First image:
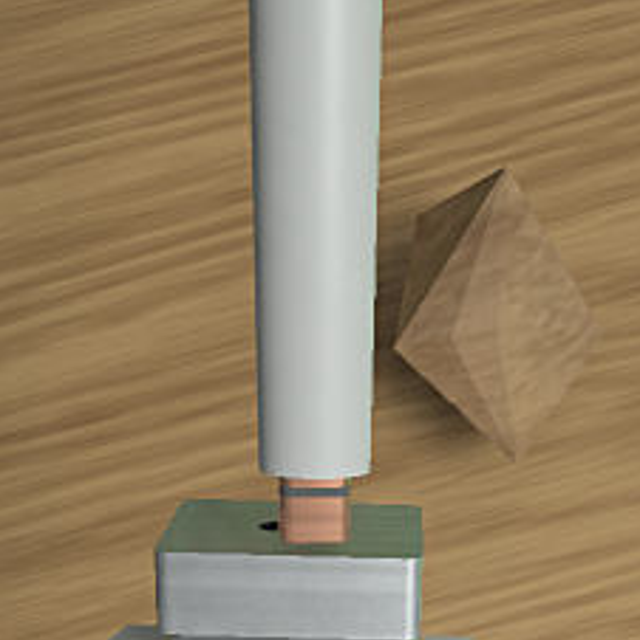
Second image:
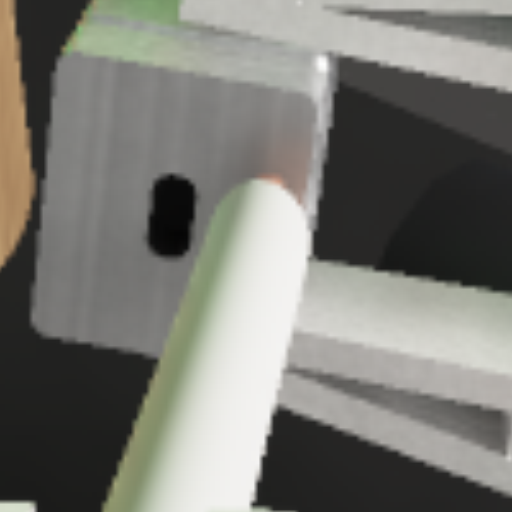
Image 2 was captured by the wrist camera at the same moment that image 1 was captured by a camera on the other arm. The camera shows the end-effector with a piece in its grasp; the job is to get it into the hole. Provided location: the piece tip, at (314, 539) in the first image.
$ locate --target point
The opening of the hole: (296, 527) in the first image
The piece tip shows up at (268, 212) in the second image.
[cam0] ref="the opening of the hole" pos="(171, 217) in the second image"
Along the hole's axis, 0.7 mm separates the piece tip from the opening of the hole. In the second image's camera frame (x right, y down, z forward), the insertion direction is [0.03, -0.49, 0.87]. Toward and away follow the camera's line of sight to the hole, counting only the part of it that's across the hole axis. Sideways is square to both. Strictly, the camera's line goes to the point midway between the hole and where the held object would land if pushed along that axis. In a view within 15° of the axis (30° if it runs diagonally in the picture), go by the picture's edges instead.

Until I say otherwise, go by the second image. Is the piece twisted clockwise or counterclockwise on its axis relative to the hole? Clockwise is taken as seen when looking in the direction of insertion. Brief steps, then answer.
Across its tip, its midline runs from (251, 211) to (285, 212)
Matched to the hole, that would run from (252, 209) to (285, 214)
So it's rolled about 8° counterclockwise
Answer: counterclockwise
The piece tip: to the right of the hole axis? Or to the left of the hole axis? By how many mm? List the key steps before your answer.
Tip at (268, 212), hole at (171, 217)
Gap along the axis ≈ 0.7 mm
Pushed straight in, it lands at (269, 208)
Its miss has a component of 90.0 px right
Scale that way ≈ 16.14 px/mm
Offset = 90.0 / 16.14 = 5.6 mm
Answer: 5.6 mm right
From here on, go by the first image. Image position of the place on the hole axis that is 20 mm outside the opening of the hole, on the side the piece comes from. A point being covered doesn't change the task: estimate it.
(295, 252)
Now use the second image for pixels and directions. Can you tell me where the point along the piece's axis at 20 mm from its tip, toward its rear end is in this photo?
(231, 336)
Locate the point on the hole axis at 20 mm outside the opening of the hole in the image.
(123, 341)
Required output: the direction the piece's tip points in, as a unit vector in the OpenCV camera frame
[0.03, -0.49, 0.87]
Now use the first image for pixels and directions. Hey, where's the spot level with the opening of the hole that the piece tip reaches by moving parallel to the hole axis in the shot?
(314, 548)
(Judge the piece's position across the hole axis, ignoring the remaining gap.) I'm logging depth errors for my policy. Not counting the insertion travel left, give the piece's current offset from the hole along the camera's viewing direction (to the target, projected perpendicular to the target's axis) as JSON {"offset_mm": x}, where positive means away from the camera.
{"offset_mm": -6.1}
